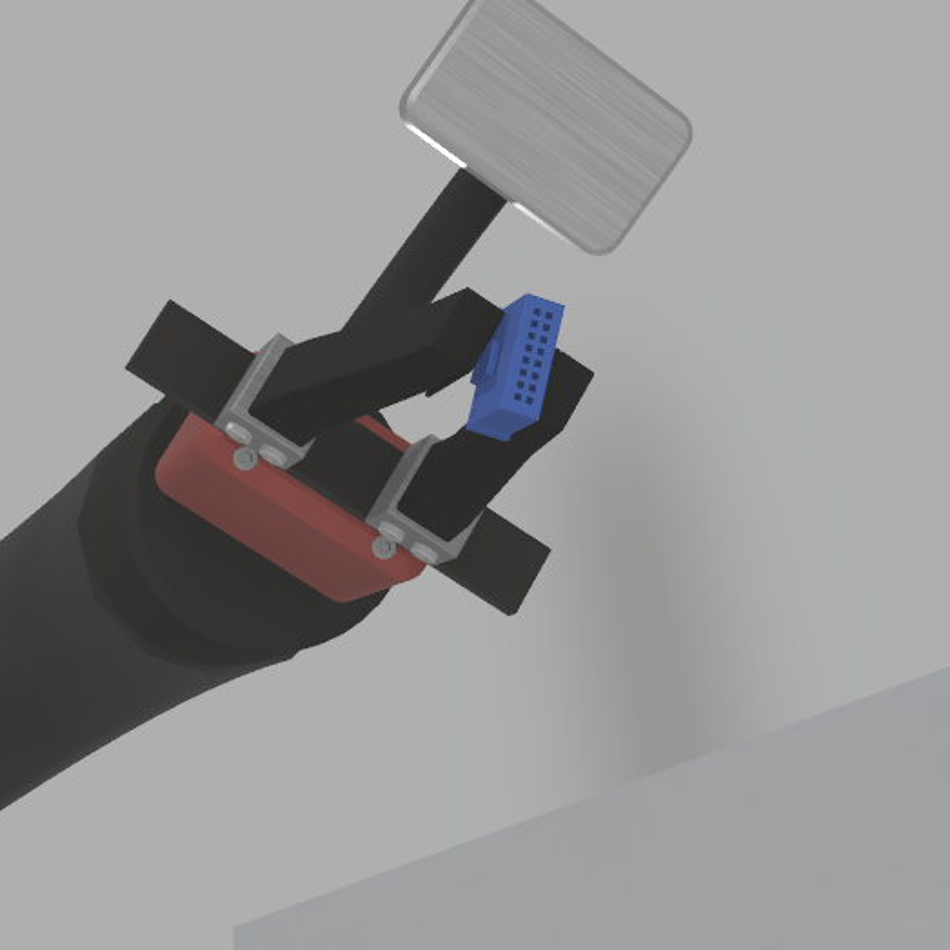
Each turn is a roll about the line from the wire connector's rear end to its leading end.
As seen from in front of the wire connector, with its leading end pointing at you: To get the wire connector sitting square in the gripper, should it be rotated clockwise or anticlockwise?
Clockwise
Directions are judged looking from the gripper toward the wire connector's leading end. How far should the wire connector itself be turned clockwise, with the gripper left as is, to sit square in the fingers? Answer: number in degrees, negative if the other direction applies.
-16.7
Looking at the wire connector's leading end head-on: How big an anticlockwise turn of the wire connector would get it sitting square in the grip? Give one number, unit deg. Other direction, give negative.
-16.7
